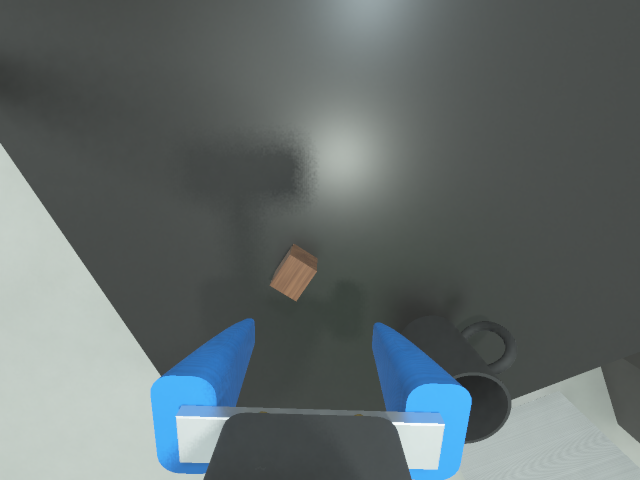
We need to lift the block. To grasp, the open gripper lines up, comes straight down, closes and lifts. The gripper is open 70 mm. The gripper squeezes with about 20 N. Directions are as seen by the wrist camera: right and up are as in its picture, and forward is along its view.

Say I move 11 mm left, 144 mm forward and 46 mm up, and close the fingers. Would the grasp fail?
Yes.

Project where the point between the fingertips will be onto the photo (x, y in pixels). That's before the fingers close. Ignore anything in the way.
(306, 248)

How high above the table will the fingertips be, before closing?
14 mm

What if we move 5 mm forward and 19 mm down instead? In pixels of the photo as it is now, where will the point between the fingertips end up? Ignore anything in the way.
(314, 362)

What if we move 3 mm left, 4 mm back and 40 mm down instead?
(309, 404)

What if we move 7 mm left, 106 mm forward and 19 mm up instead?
(308, 279)

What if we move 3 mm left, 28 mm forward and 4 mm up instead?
(310, 314)

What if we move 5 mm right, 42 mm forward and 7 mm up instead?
(322, 306)

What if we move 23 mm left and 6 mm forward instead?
(277, 330)

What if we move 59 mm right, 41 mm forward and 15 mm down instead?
(395, 337)

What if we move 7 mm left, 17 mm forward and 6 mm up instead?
(302, 317)
